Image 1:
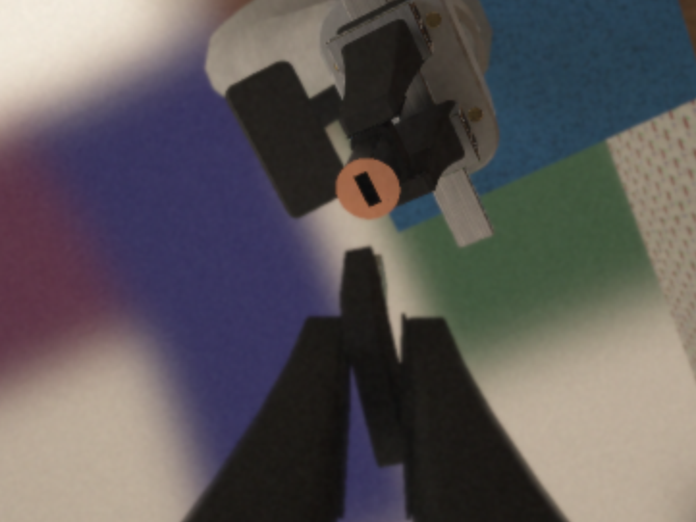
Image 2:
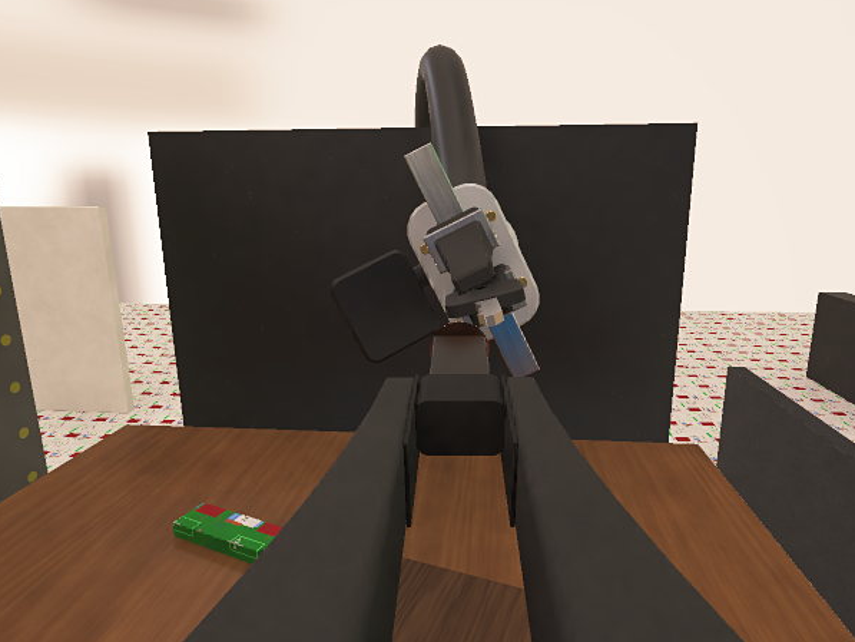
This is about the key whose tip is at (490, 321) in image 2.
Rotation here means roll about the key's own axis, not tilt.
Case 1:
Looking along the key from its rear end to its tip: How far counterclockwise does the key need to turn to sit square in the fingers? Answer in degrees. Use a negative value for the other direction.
-13
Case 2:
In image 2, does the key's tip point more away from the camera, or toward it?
Toward
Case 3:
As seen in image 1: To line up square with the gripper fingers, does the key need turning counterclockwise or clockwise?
Clockwise
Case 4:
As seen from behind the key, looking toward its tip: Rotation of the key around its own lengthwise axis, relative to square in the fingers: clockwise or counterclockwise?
Counterclockwise
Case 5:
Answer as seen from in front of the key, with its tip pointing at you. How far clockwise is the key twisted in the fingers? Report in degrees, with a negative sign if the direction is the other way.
+13
